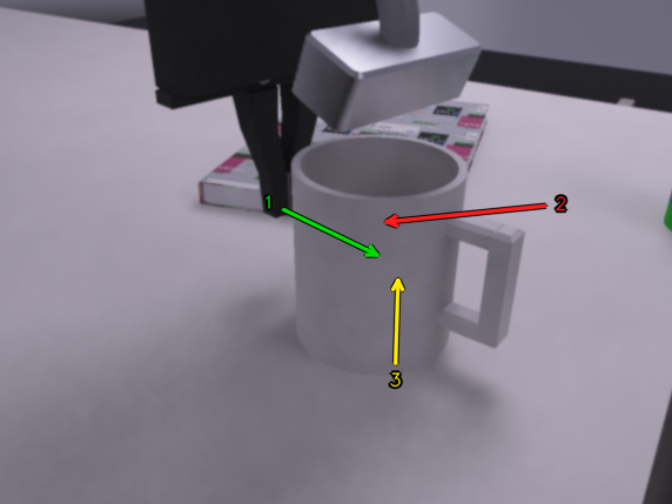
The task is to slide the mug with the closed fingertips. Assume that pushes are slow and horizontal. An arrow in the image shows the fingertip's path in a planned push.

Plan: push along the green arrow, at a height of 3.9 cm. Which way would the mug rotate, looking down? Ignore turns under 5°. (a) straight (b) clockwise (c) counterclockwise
a
